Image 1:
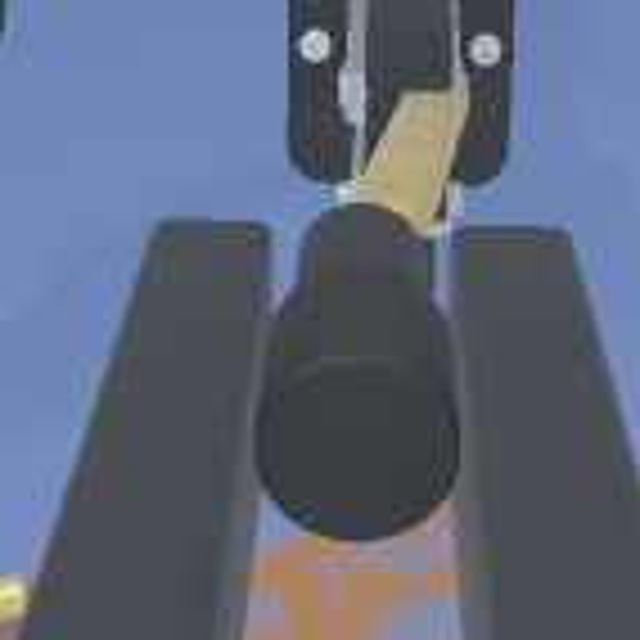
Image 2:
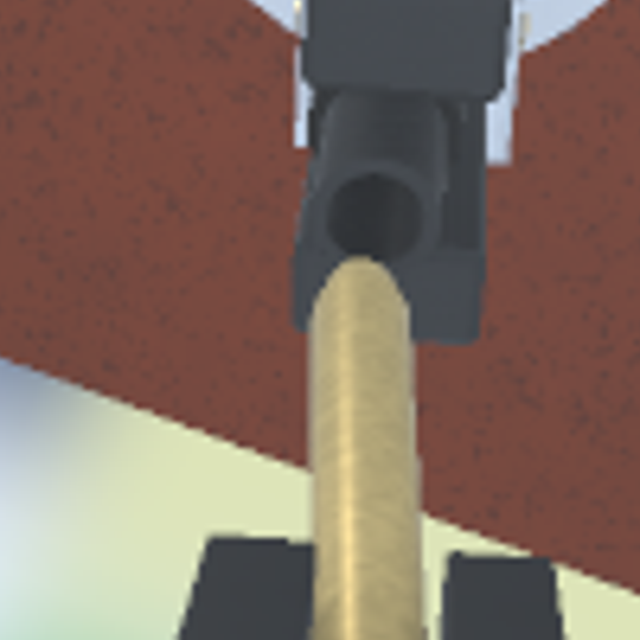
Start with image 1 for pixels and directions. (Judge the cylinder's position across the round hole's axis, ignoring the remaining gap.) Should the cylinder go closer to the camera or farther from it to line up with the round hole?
Farther

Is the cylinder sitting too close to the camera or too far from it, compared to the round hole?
Too close

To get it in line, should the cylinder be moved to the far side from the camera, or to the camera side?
To the far side from the camera, 0.7 mm.

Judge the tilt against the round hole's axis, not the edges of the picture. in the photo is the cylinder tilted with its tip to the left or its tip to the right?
left

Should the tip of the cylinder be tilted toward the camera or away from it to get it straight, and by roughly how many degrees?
Away from the camera, 4.3°

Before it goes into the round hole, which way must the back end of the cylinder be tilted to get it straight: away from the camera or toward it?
The back end must be tilted 4.3° toward the camera.

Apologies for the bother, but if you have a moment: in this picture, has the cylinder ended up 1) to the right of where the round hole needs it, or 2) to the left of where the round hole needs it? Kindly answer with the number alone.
1
